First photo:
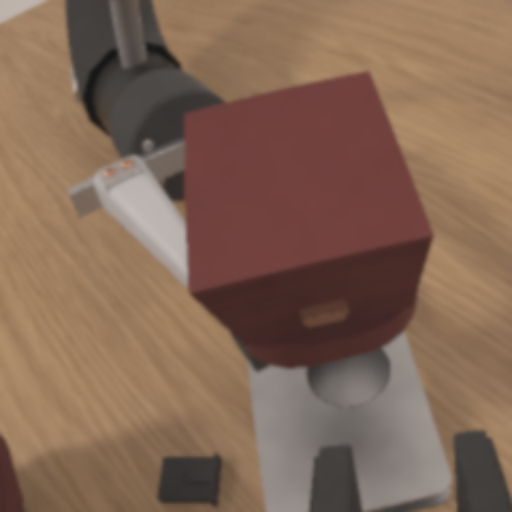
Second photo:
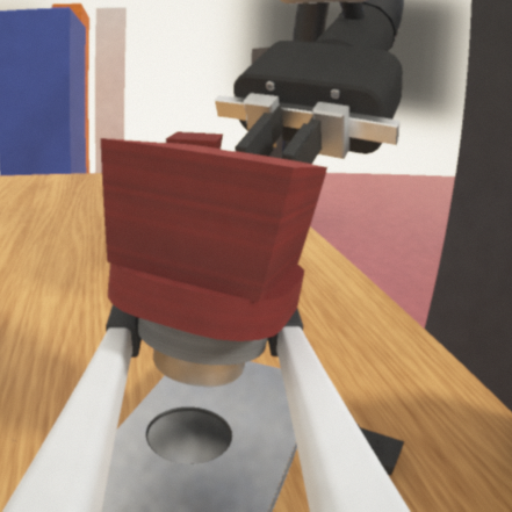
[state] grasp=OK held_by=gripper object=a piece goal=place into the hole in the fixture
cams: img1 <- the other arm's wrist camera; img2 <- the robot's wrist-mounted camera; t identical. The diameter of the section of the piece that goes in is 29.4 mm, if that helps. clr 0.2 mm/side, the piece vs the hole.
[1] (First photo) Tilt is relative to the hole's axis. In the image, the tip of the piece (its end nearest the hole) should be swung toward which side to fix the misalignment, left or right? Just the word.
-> left

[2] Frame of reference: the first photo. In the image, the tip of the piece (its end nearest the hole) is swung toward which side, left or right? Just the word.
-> right

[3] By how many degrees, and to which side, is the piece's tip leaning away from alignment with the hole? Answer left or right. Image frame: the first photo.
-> 2 degrees, right

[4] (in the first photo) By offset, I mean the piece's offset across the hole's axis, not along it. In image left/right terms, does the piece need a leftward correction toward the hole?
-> No

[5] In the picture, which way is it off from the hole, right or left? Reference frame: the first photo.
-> left

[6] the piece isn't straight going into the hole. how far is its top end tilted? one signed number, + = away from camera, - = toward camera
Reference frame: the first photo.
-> -9°

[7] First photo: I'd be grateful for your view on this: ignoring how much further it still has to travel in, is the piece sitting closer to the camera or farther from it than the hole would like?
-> farther

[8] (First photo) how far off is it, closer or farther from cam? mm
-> farther, 1.2 mm
